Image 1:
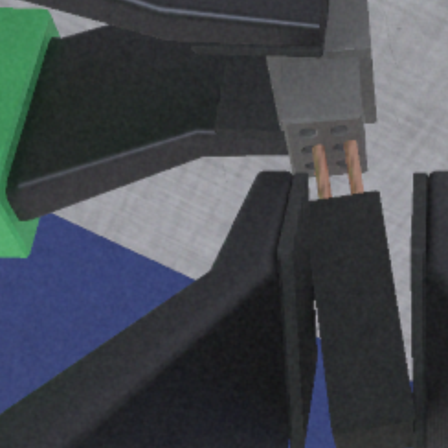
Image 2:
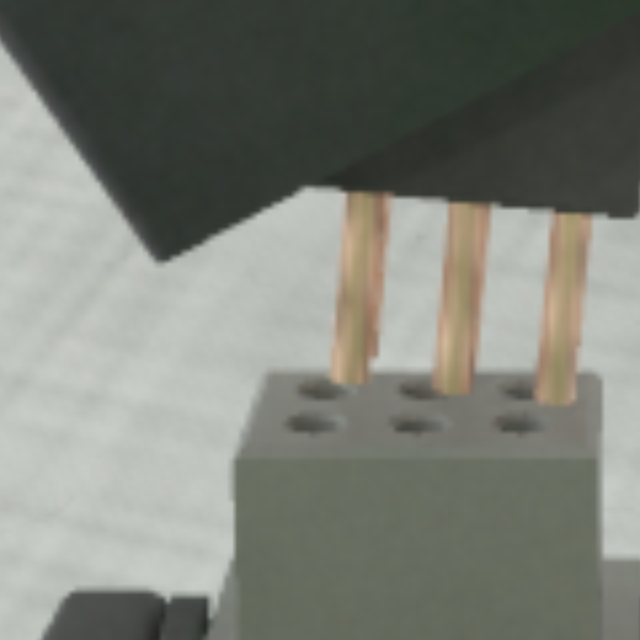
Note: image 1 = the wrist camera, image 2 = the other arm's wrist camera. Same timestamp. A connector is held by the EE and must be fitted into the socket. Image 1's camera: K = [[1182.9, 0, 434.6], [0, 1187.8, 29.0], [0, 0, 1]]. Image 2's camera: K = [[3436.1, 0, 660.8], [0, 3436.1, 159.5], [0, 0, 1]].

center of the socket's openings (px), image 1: [326, 149]
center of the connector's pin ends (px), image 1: [336, 159]
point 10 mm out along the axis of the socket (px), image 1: [330, 229]
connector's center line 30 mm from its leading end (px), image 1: [375, 433]
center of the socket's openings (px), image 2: [423, 405]
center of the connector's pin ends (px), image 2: [454, 376]
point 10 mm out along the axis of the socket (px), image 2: [417, 124]
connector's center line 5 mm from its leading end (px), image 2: [468, 235]
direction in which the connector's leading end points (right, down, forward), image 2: [-0.10, 0.98, 0.18]
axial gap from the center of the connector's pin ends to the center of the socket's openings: 0.7 mm
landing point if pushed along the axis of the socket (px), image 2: [455, 396]
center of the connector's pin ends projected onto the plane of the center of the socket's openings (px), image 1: [336, 153]
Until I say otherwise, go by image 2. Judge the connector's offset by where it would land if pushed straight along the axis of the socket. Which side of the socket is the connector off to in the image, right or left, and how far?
Right, 1.1 mm
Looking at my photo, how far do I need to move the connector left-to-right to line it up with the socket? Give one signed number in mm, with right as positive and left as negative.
-1.1 mm
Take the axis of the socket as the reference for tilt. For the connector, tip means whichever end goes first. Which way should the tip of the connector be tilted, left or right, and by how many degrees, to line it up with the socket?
Right, 6 degrees
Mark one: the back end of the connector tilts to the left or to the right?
right
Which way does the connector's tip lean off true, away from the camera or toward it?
Toward
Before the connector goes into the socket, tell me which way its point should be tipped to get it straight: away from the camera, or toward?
Away
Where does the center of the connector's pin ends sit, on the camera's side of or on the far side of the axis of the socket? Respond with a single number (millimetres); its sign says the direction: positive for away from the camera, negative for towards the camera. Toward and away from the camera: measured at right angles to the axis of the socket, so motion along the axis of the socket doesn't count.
0.9
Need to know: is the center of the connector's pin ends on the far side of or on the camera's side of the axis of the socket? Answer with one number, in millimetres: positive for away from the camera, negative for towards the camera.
0.9
